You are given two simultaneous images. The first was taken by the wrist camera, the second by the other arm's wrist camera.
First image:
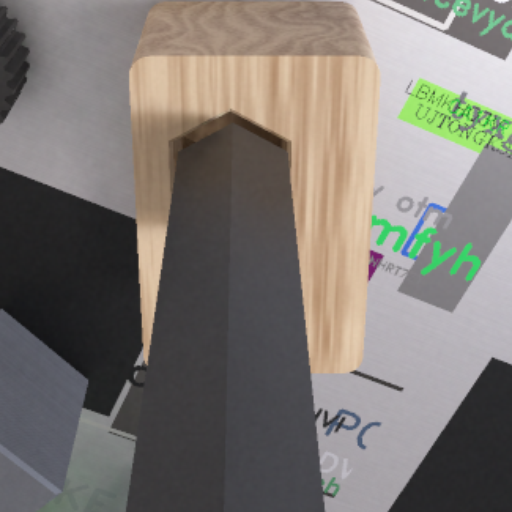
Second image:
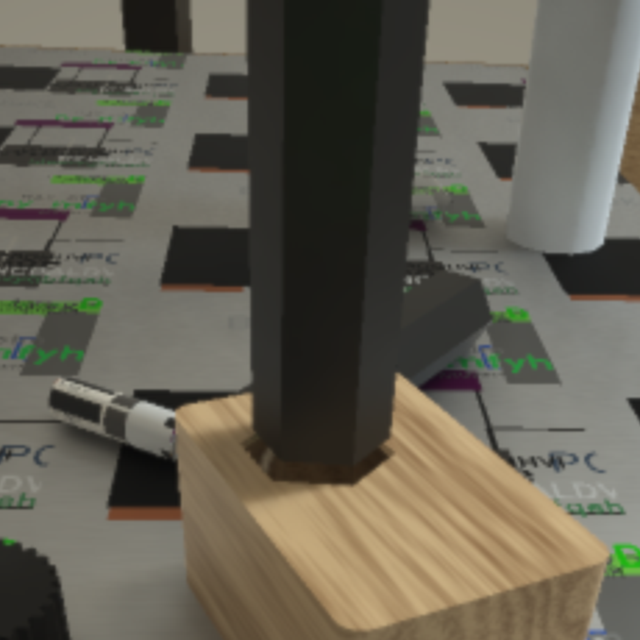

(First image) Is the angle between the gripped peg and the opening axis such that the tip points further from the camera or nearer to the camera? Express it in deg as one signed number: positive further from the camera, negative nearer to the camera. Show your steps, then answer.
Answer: If it were straight, the gripped peg would be seen about 26° from end-on
It's seen about 26° from end-on
Its back end leans 26 - 26 = 0°
Answer: 0
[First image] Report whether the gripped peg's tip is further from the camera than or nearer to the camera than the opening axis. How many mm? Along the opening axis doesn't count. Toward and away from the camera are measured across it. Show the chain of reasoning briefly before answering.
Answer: The first image: tip at [233, 180], opening at [230, 173]
The second image: tip at [321, 433], opening at [317, 448]
Let g be the gap along the axis, d the offset away from the first image's camera, and s the offset to the right in the first image
s ≈ 0.7 mm
In the first image it looks 1.7 mm out along the axis: 0.43 g + 0.9 d = 1.7
In the second image it looks 3.4 mm out along the axis: 0.88 g - 0.44 d + 0.21 s = 3.4
Solving: g = 3.7 mm, d = 0.1 mm
Answer: Further, 0.1 mm
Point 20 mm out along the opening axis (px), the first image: [229, 209]
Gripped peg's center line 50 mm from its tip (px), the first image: [231, 288]
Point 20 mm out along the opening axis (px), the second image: [320, 364]
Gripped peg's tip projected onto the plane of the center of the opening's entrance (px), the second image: [320, 448]
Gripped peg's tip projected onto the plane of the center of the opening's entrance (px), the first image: [233, 173]
